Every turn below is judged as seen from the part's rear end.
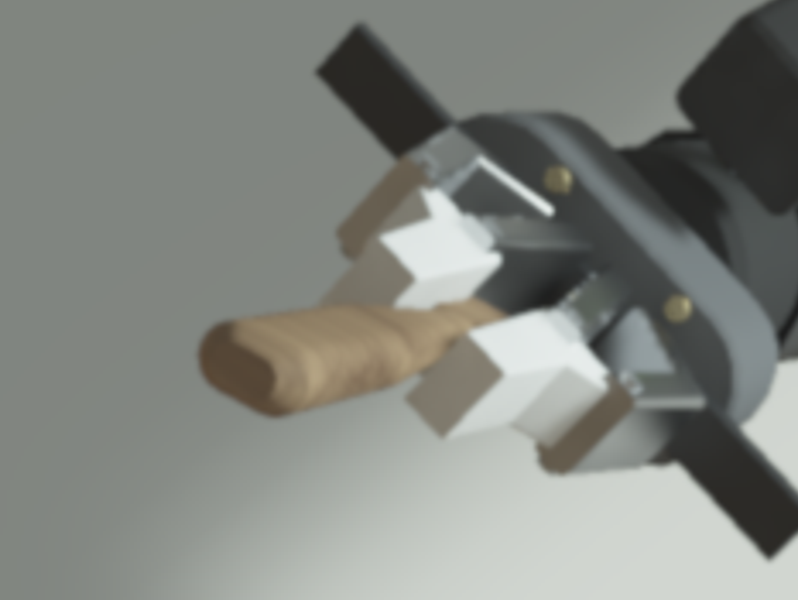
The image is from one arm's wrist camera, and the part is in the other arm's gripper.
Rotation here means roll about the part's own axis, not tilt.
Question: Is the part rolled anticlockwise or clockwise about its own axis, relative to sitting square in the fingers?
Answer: clockwise
